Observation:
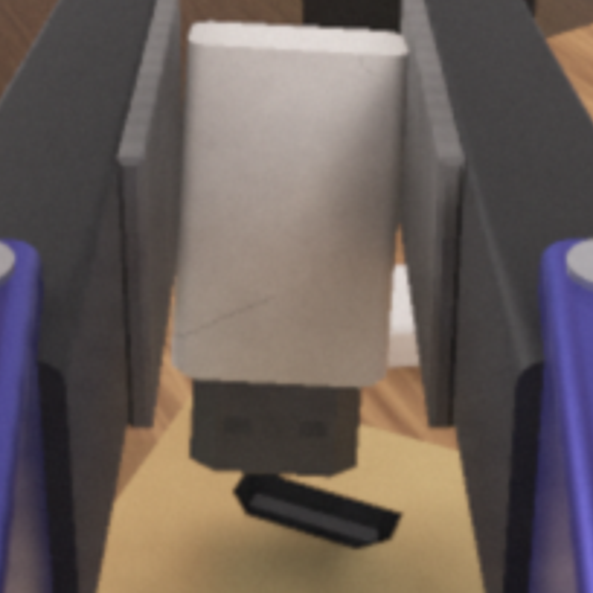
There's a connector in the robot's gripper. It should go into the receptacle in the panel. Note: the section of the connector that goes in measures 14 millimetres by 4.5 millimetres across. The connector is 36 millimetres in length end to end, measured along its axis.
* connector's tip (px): (272, 462)

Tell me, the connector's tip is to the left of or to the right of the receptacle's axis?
left

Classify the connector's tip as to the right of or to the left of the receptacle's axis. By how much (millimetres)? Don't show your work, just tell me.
left, 3 mm

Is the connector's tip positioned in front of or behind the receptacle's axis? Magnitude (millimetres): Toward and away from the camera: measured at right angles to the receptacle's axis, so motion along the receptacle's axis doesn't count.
behind, 1 mm

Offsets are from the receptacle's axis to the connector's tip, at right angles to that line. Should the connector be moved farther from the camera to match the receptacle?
No

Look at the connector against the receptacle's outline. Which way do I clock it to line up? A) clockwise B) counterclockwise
A
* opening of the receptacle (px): (312, 510)

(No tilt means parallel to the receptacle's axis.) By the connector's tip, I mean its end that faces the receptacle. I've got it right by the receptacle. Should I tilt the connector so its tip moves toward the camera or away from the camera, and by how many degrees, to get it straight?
Tip away from the camera, 15.7°

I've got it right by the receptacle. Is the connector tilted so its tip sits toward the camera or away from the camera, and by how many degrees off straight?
Tip toward the camera, 15.7°
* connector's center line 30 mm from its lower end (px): (293, 114)
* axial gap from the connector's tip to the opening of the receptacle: 5 mm
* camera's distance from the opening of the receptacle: 12.8 cm

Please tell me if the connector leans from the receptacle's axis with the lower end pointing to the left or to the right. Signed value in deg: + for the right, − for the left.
-6.7
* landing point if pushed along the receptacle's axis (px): (275, 505)
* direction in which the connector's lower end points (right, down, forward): [-0.06, 0.98, 0.16]
